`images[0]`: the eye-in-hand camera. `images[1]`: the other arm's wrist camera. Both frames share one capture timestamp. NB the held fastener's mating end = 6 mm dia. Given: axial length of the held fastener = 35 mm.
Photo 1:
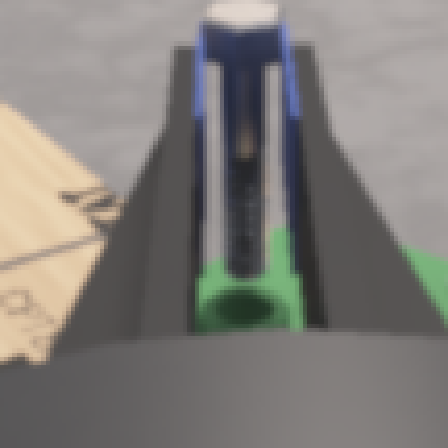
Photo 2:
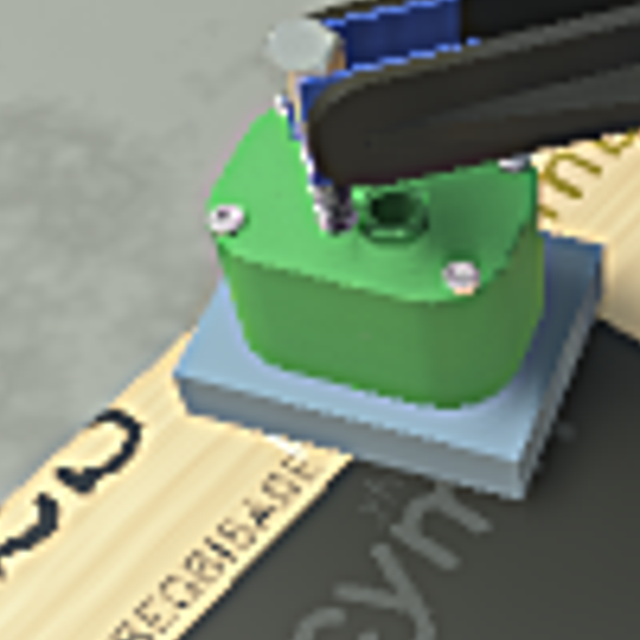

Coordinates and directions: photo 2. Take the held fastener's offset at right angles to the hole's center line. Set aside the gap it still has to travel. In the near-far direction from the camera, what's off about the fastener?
It's too near the camera.
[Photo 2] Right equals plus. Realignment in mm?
8 mm
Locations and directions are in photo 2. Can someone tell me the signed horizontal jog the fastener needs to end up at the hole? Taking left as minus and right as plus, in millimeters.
+8 mm
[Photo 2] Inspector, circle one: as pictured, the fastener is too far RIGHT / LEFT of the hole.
Left
